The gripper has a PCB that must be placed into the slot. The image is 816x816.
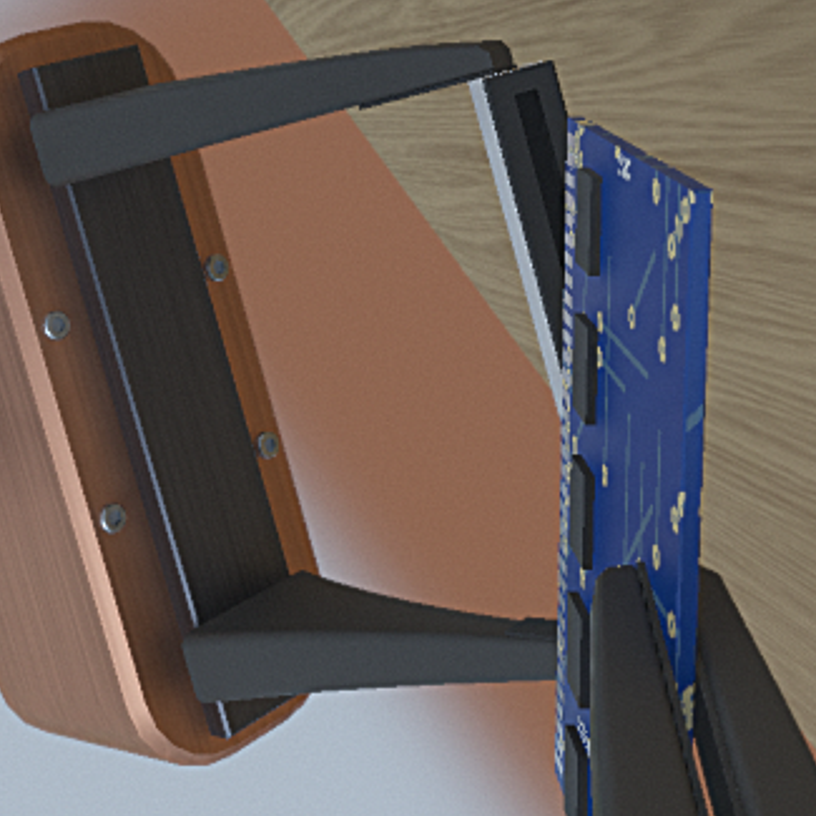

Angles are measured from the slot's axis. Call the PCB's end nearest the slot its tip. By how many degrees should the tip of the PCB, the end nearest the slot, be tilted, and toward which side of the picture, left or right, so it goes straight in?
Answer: 4° to the right
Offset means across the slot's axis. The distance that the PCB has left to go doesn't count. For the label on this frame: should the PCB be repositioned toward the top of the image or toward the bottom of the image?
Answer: Top
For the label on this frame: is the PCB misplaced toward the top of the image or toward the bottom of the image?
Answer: Bottom
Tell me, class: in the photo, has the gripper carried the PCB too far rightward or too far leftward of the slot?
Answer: It has carried it too far leftward.
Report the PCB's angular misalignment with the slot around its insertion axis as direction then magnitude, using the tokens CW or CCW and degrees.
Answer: CW 15
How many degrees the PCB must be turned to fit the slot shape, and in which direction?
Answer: 15° counterclockwise
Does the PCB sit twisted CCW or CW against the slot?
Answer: It sits twisted 15° CW.
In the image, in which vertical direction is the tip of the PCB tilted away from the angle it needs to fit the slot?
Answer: Up
